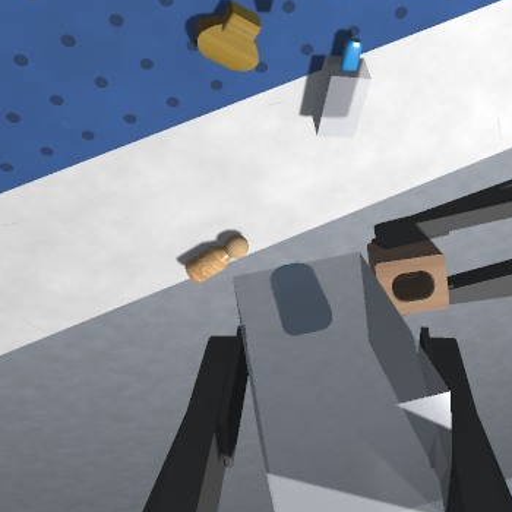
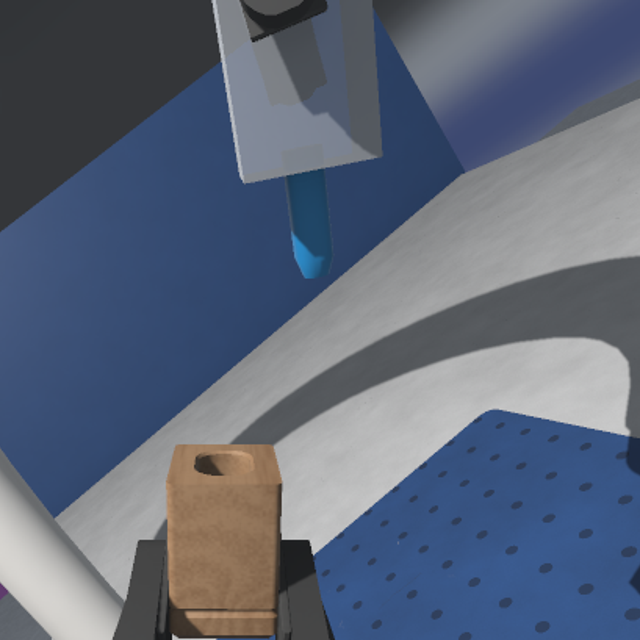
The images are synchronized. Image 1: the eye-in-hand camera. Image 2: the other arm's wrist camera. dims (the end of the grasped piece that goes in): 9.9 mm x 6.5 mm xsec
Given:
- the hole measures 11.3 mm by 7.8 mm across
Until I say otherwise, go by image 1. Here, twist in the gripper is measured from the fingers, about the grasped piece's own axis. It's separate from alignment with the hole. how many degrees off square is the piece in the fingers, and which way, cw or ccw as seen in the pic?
7° ccw
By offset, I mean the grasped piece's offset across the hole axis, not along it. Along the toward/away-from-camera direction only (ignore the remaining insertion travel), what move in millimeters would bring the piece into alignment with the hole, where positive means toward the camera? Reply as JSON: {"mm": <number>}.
{"mm": -20.4}
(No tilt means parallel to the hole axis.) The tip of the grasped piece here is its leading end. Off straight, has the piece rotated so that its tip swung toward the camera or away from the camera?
Toward the camera
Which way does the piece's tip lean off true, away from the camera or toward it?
Toward
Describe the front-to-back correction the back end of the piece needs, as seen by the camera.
Leaning toward the camera
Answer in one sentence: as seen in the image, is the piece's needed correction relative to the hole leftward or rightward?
Its needed correction is rightward.
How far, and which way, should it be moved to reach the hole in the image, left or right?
28.2 mm right
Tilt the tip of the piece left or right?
Right
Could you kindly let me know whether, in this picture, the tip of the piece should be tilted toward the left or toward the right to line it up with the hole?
The tip should be tilted toward the right.
